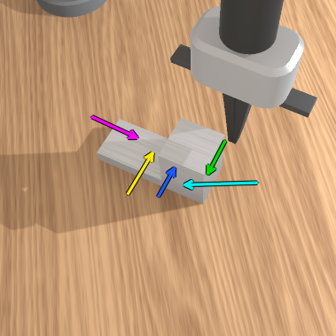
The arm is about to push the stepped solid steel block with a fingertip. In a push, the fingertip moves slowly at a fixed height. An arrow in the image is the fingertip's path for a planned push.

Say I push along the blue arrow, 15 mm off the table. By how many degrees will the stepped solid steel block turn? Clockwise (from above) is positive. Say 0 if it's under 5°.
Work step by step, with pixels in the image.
The push goes from (158, 196) to (174, 168).
In the image, it goes mostly up.
The center of mass is at (177, 159).
The push's line passes through the center of mass.
Pushing up, through the center of mass, slides it with almost no turn.
Answer: 0
